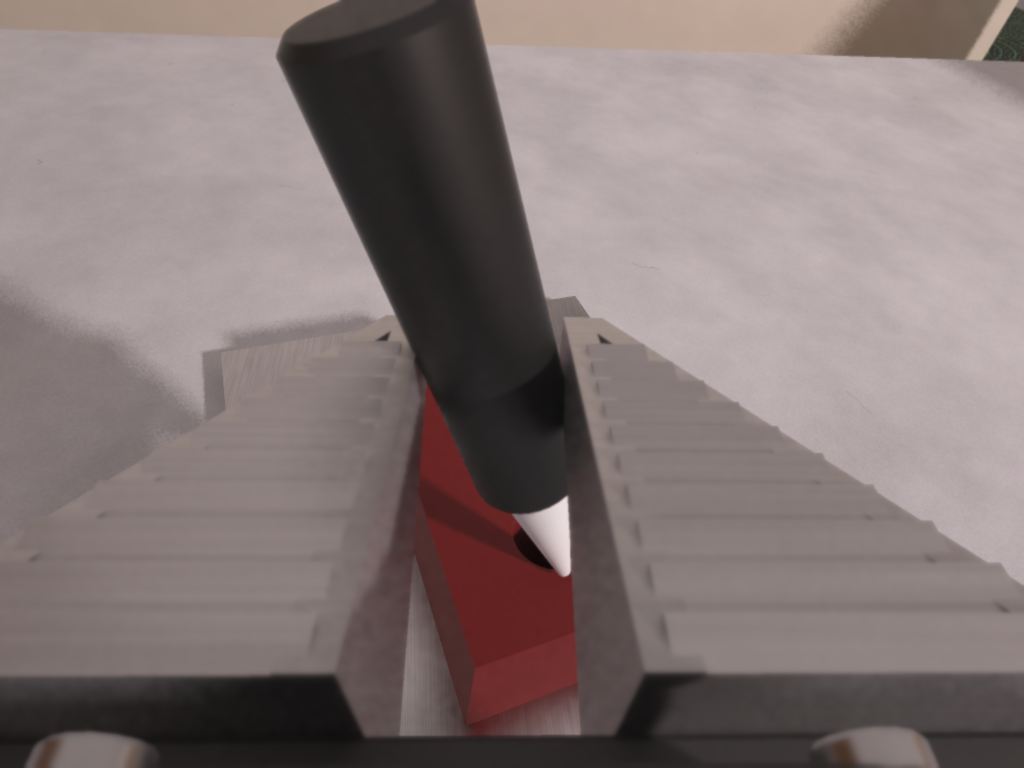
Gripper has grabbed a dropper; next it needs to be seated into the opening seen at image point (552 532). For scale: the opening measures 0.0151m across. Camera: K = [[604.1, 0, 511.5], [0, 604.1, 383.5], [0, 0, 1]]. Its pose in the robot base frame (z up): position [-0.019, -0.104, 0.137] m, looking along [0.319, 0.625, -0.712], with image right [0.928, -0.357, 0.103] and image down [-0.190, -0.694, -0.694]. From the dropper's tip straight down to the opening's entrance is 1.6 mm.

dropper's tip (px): (563, 570)
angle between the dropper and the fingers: 90°
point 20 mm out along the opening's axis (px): (570, 468)
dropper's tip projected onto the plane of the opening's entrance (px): (562, 574)

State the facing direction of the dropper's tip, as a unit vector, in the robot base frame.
[0.30, -0.13, -0.95]

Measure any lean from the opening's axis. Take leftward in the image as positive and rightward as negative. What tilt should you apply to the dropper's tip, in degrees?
18°

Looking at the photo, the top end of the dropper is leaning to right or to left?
left

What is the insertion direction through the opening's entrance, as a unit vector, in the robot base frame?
[0.00, 0.00, -1.00]

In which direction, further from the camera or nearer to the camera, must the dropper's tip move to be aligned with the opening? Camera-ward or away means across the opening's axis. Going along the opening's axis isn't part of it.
further

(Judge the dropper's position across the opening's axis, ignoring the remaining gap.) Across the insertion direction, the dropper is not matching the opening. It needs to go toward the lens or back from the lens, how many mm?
Back from the lens, 7.5 mm.

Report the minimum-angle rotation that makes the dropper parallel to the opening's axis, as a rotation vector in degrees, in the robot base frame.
[8, 17, 0]
